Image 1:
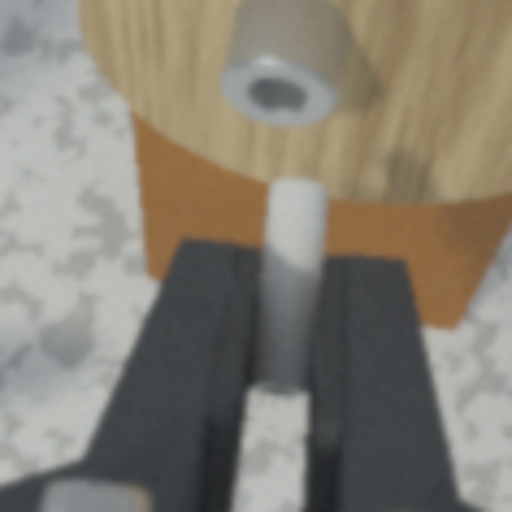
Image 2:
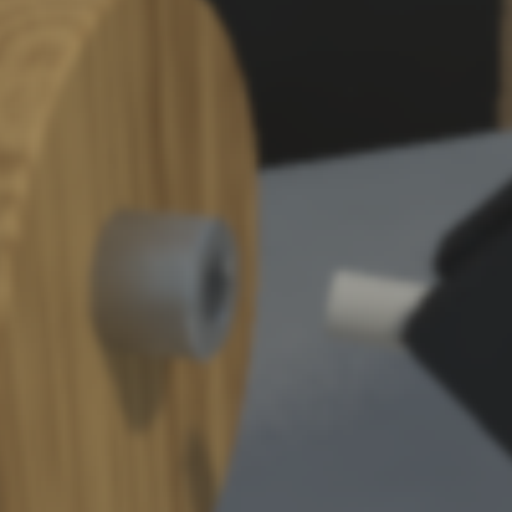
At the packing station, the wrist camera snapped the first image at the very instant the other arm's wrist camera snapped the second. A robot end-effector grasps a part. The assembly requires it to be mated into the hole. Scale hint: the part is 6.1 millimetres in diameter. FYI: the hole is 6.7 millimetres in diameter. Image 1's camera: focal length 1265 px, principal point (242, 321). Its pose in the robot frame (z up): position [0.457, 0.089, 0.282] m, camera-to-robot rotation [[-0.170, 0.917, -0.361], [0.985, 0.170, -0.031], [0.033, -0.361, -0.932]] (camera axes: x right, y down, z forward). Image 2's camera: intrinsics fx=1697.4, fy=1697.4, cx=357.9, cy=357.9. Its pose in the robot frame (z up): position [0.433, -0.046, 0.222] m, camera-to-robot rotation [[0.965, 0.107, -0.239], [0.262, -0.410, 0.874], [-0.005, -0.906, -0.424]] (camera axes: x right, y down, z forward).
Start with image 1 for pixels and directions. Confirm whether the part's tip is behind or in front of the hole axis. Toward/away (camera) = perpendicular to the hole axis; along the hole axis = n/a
behind
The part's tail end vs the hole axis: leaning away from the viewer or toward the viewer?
away
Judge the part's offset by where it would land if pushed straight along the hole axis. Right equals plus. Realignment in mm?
-4 mm
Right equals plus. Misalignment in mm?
4 mm
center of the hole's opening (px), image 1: (277, 96)
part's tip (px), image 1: (299, 190)
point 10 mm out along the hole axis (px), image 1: (262, 178)
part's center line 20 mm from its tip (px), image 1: (281, 372)
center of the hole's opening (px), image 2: (216, 289)
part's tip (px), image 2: (333, 304)
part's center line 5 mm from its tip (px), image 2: (388, 314)
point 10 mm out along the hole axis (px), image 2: (325, 301)
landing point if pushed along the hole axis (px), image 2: (232, 294)
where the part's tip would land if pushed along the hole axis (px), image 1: (313, 112)
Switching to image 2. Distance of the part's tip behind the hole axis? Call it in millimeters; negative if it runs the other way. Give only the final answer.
5
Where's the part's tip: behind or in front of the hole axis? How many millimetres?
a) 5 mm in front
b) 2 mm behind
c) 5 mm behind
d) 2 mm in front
c
